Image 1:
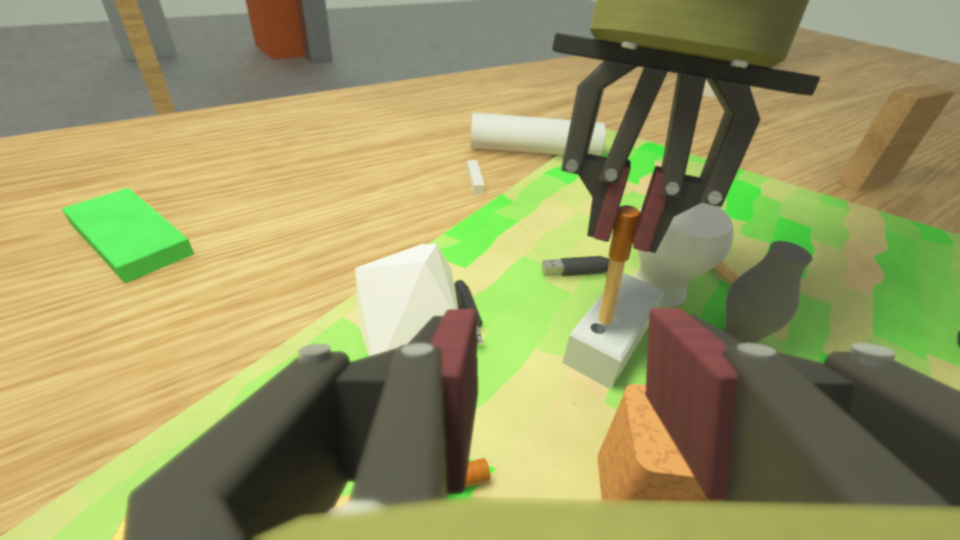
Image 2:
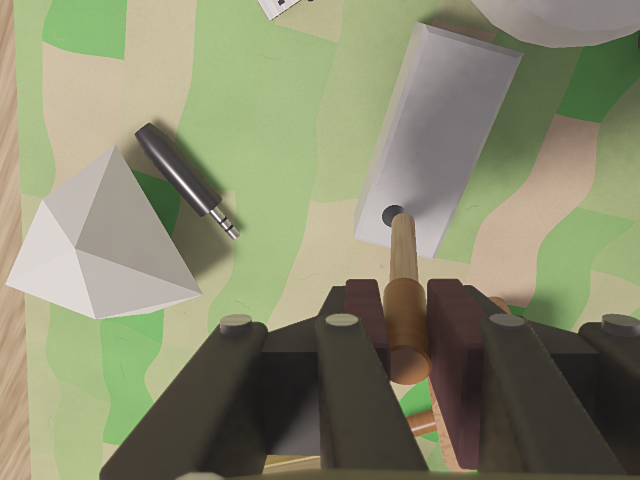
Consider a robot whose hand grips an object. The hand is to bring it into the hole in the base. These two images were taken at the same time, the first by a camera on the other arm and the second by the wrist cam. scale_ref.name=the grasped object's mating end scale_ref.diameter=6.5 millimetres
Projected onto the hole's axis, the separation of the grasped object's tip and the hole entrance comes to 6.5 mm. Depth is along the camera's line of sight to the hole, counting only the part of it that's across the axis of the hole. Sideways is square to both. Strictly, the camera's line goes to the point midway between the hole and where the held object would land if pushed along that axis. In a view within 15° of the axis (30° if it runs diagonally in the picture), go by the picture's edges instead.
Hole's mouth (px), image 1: [597, 328]
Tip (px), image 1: [605, 319]
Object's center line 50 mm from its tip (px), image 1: [623, 231]
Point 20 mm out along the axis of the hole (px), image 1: [607, 298]
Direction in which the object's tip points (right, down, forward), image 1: [0.01, 0.79, 0.61]
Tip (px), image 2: [403, 223]
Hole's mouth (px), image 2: [394, 216]
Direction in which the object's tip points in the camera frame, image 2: [0.15, -0.44, 0.88]
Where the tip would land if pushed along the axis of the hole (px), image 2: [401, 214]
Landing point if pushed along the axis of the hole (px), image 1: [602, 328]

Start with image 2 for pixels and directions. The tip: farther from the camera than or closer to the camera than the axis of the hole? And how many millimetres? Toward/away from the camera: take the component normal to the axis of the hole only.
Closer, 0.2 mm

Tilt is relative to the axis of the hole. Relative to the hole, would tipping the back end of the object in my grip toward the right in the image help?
Yes

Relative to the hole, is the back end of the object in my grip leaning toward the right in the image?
No
